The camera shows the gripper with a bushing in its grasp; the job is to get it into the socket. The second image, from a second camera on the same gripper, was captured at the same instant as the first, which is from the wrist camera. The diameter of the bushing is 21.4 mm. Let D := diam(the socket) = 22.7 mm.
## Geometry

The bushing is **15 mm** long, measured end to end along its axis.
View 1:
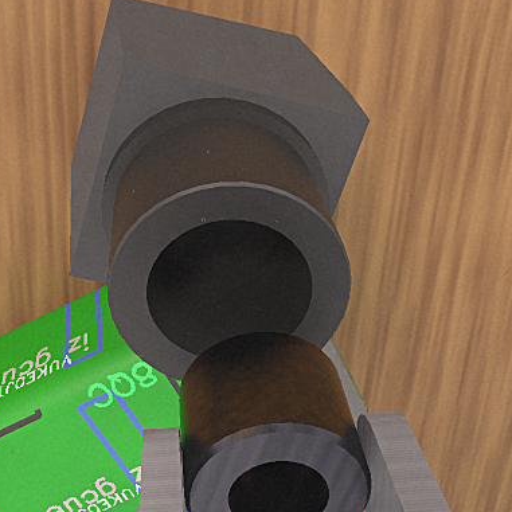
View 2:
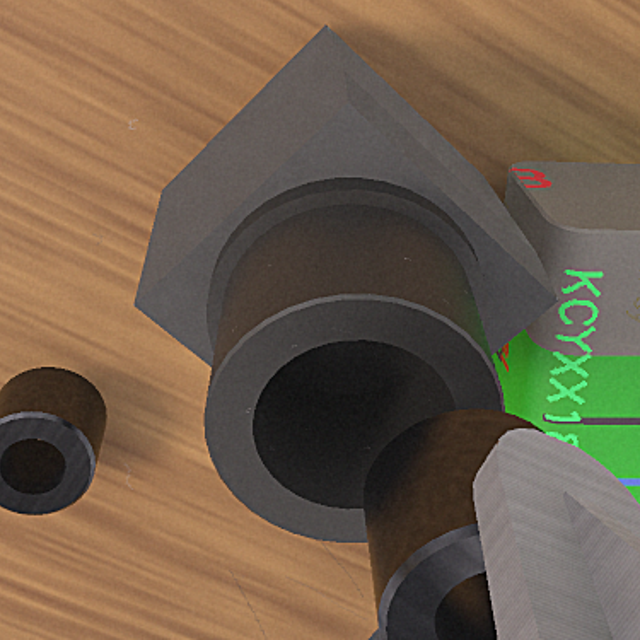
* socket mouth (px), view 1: [229, 292]
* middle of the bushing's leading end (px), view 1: [259, 395]
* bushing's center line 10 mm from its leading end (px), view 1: [271, 460]
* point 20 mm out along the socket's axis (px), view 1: [247, 400]
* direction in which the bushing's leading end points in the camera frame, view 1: [-0.01, -0.40, 0.92]
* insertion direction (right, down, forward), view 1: [-0.01, -0.35, 0.94]
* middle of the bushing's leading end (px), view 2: [465, 492]
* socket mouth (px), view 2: [355, 427]
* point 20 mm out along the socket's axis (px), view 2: [364, 573]
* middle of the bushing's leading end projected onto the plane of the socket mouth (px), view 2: [455, 443]
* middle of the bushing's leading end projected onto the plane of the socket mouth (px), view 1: [252, 356]
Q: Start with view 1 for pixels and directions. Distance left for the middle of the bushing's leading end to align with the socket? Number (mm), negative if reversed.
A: 1.5
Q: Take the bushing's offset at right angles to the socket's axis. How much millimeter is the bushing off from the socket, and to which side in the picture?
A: 1.5 mm to the right
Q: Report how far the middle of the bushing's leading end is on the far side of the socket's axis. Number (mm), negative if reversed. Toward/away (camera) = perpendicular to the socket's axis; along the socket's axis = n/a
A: 11.3
